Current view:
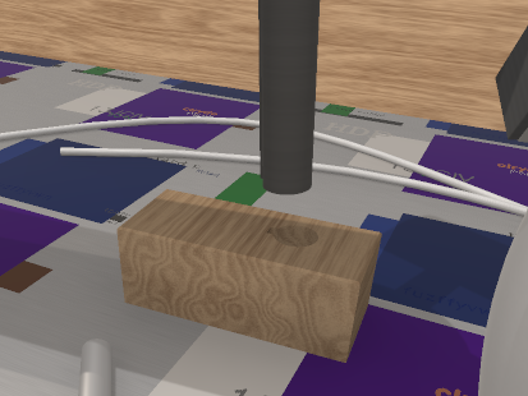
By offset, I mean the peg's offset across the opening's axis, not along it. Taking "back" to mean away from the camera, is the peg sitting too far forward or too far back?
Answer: too far forward

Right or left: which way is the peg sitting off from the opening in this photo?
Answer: left

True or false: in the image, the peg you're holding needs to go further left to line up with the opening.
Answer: False

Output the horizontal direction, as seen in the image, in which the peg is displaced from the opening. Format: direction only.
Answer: left

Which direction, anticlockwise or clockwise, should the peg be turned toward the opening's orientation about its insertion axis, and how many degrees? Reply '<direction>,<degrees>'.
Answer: anticlockwise,26

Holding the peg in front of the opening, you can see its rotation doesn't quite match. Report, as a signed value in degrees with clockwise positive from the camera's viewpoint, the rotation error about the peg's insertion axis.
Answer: +26 degrees

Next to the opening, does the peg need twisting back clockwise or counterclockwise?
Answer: counterclockwise

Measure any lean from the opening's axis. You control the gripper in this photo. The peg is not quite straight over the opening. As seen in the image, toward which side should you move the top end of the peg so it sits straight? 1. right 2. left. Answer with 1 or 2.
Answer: 1
